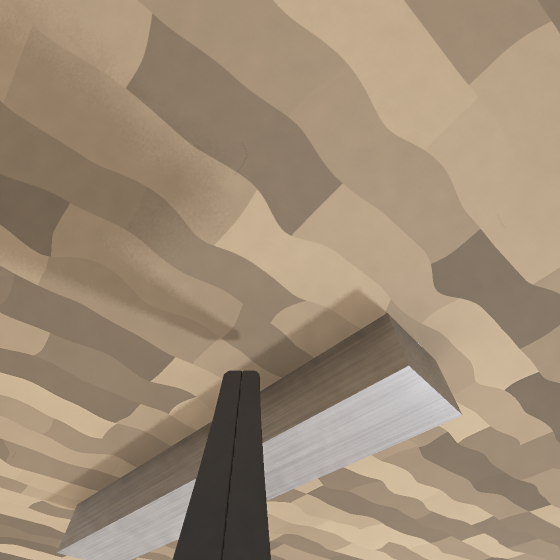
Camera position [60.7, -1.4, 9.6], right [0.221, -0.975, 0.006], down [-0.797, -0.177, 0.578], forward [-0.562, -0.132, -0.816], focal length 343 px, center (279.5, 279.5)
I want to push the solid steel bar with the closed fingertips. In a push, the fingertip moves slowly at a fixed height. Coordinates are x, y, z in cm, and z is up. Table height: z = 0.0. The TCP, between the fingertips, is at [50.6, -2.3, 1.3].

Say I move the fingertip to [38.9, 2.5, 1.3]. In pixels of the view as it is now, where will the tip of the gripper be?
[119, 500]

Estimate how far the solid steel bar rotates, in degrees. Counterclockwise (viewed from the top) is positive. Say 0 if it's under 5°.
0
